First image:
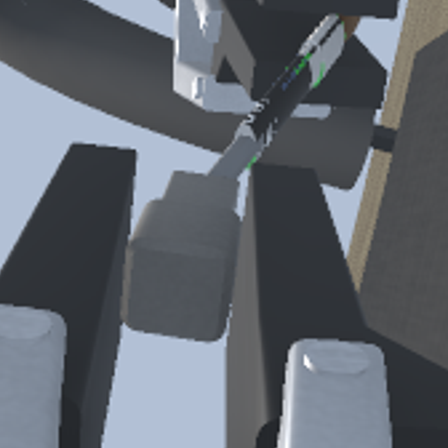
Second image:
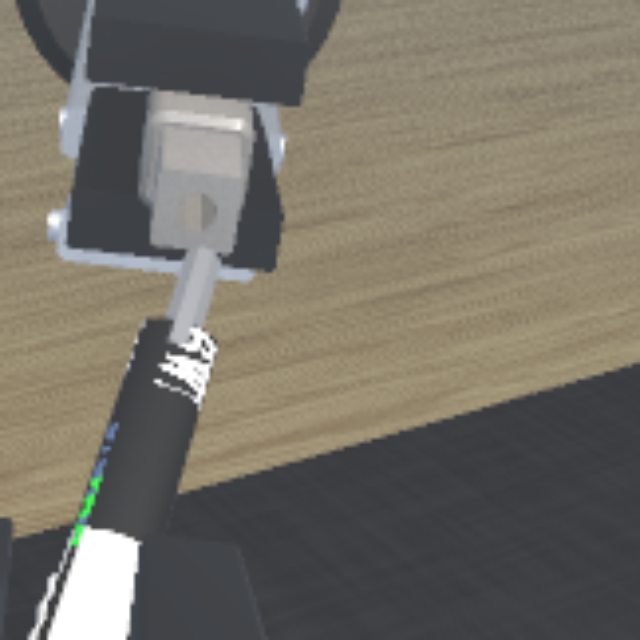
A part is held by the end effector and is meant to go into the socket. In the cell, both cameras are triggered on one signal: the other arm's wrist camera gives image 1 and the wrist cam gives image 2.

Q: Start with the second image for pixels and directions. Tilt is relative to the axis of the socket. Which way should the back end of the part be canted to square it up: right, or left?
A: It should be canted right.
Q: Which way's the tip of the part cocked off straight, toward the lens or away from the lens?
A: Toward
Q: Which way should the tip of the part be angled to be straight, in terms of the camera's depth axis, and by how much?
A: Away from the camera, 13°
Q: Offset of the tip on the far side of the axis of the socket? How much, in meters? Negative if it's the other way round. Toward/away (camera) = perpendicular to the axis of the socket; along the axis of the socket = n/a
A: 0.0009
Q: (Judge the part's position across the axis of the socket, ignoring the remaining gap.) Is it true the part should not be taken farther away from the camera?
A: Yes
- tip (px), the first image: (216, 182)
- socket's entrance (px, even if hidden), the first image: (202, 205)
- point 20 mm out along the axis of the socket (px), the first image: (219, 150)
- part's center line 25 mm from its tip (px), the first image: (278, 105)
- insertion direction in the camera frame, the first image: [-0.10, 0.27, -0.96]
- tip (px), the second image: (202, 261)
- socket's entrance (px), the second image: (196, 211)
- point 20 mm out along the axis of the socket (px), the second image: (197, 301)
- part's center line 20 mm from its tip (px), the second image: (158, 403)
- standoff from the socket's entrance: 0.0097 m
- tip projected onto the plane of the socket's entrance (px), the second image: (202, 220)
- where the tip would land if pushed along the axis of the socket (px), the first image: (208, 211)
